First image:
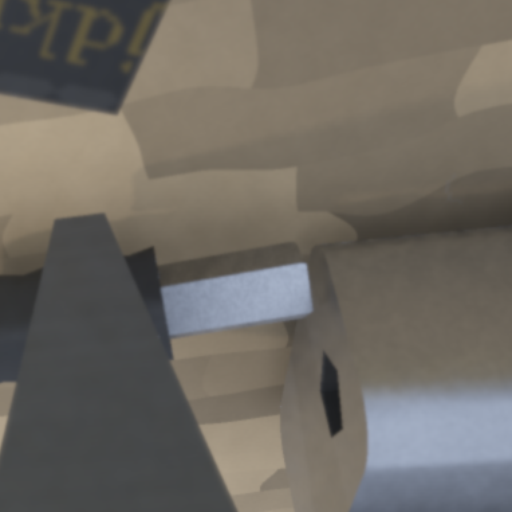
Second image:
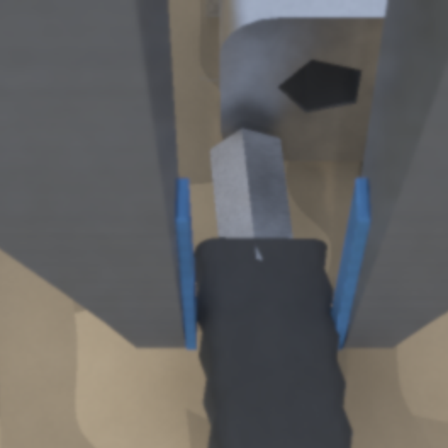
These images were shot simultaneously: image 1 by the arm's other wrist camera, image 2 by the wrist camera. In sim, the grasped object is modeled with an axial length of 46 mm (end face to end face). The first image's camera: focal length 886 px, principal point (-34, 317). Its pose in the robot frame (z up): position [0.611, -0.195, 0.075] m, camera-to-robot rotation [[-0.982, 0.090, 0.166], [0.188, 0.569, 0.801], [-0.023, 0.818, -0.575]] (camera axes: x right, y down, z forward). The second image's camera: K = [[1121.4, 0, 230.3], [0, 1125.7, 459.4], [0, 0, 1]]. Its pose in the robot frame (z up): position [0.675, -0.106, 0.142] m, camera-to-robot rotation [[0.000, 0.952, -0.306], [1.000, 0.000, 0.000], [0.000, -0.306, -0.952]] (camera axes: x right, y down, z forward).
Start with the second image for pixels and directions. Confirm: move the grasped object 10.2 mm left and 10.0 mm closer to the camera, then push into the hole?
Not yet. That move goes the wrong way. Tilt the grasped object's tail end 5 degrees left, pivoting on its leading end. Turn it 10 degrees counterclockwise, as seen from its tail end. Move the grasped object 10.2 mm right and 10.0 mm closer to the camera. Then push it straight in.
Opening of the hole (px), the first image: (330, 395)
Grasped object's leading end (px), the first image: (303, 281)
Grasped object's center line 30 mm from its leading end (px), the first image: (60, 322)
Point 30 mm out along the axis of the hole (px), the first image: (85, 413)
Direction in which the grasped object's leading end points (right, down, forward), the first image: [0.96, -0.17, -0.22]
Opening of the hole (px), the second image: (322, 87)
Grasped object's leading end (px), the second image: (246, 149)
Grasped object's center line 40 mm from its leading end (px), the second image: (277, 421)
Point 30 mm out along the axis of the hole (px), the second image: (328, 300)
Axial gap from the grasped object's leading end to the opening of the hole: 2.3 mm
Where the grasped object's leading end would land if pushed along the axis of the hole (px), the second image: (246, 135)
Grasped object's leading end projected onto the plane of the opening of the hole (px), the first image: (323, 279)
